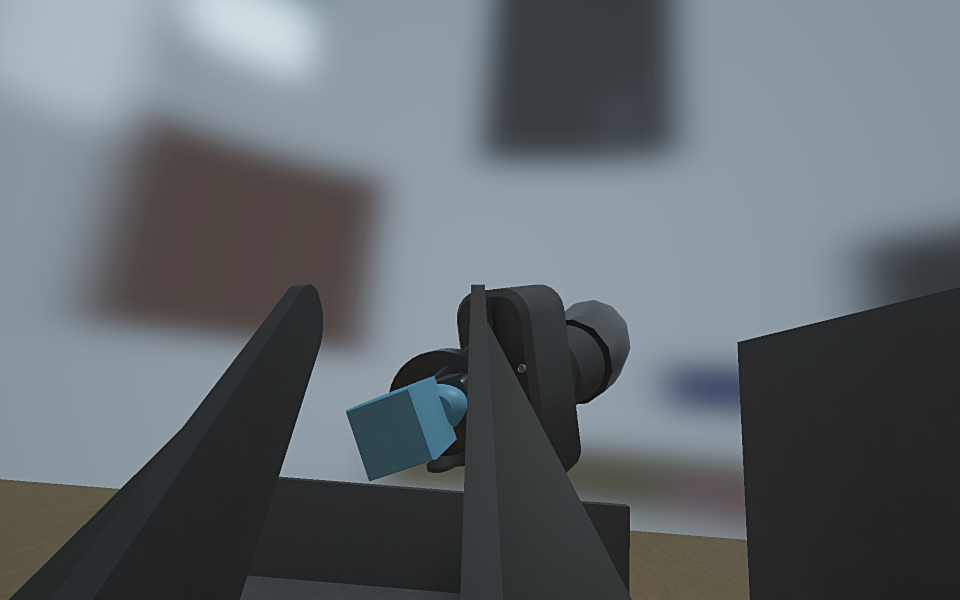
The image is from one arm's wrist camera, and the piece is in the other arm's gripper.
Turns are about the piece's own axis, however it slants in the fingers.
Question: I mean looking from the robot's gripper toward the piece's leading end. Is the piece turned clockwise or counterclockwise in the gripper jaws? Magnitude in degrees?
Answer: 15 degrees clockwise
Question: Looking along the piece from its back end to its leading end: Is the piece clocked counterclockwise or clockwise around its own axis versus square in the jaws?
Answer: clockwise
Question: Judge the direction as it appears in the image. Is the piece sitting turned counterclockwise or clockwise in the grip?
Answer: counterclockwise
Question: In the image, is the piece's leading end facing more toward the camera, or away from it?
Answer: toward
